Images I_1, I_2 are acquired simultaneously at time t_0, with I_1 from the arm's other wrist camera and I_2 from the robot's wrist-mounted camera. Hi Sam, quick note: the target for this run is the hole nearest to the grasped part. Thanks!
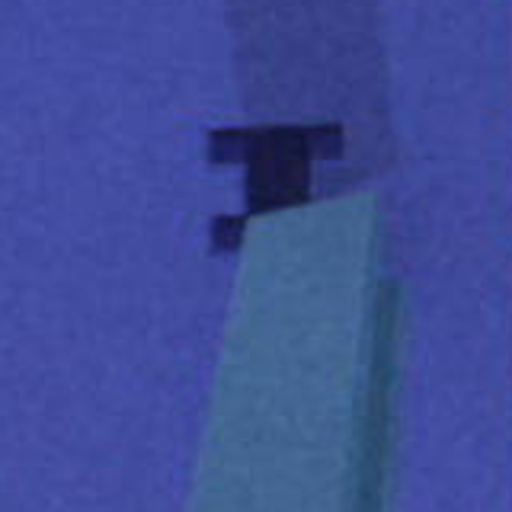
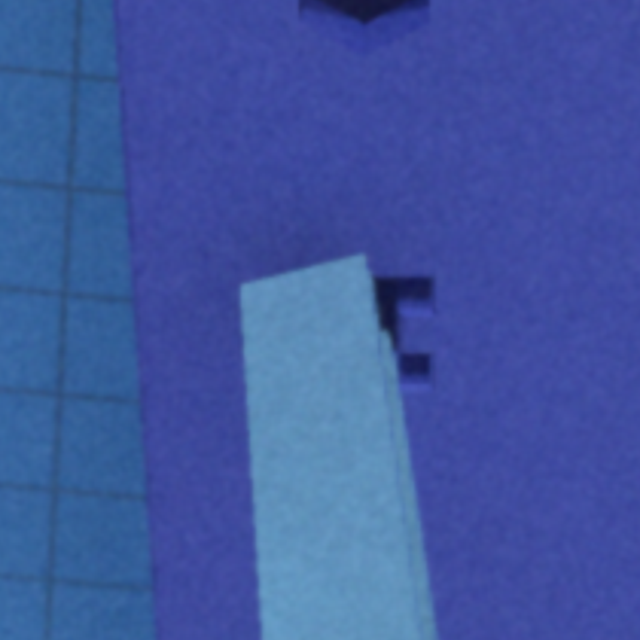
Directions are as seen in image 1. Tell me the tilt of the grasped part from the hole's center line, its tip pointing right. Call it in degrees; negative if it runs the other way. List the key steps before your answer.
Tip at (329, 259)
20 mm back along its center line: (305, 426)
If it were straight, that would be at (338, 425)
The difference has a component of 32.5 px left
At about 19.65 px/mm, that's 32.5 / 19.65 = 1.7 mm
Its back end leans asin(1.7 / 20) = 5° that way, so its tip points right
Final answer: +5

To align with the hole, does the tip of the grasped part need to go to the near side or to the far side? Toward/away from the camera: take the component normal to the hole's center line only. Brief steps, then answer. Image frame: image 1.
Image 1: tip at (329, 259), hole at (278, 189)
Image 2: tip at (317, 318), hole at (366, 334)
Let g be the gap along the axis, d the offset away from image 1's camera, and s the offset to the right in image 1
s ≈ 2.8 mm
In image 1 it looks 4.0 mm out along the axis: 0.4 g + 0.92 d - 0.02 s = 4.0
In image 2 it looks -0.9 mm out along the axis: 0.54 g - 0.84 d + 0.02 s = -0.9
Solving: g = 3.0 mm, d = 3.1 mm
Final answer: Near side

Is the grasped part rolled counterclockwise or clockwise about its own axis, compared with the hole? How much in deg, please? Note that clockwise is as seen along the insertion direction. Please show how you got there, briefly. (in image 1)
Across its tip, its midline runs from (266, 273) to (392, 245)
Matched to the hole, that would run from (264, 259) to (394, 259)
So it's rolled about 14° counterclockwise
Final answer: Counterclockwise, 14°

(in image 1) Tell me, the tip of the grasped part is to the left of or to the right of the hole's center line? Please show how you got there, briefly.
Tip at (329, 259), hole at (278, 189)
Gap along the axis ≈ 3.0 mm
Pushed straight in, it lands at (327, 237)
Its miss has a component of 48.1 px right
Scale that way ≈ 17.09 px/mm
Offset = 48.1 / 17.09 = 2.8 mm
Final answer: Right
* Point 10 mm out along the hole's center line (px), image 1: (279, 262)
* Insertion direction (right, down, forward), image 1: [0.00, -0.42, 0.91]
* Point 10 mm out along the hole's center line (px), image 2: (364, 428)
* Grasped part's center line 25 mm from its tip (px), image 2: (346, 579)
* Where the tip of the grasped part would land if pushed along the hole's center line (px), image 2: (319, 291)
